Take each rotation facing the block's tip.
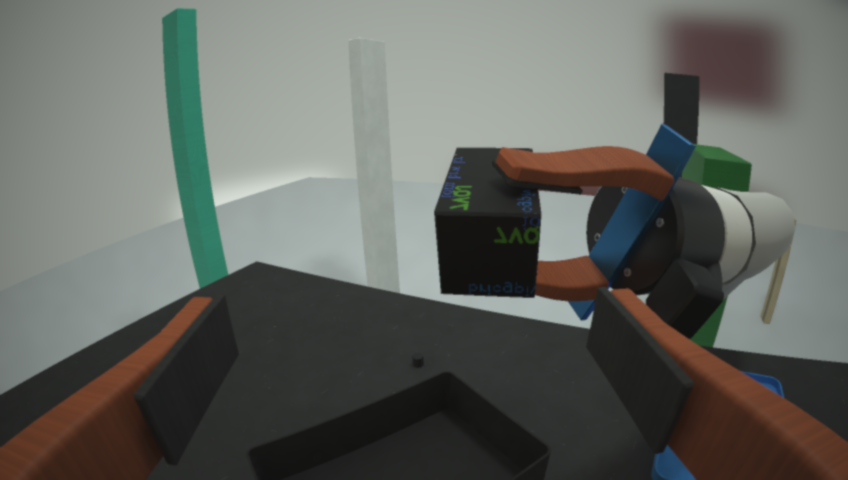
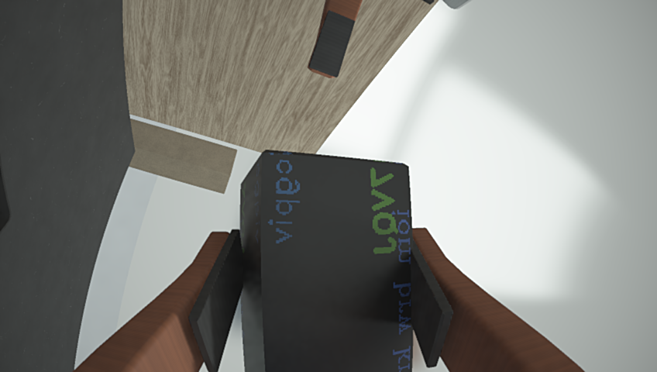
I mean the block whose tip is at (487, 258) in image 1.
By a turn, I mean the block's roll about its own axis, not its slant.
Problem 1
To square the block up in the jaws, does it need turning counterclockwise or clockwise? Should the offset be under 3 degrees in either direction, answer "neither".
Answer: clockwise

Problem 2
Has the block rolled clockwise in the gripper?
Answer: no
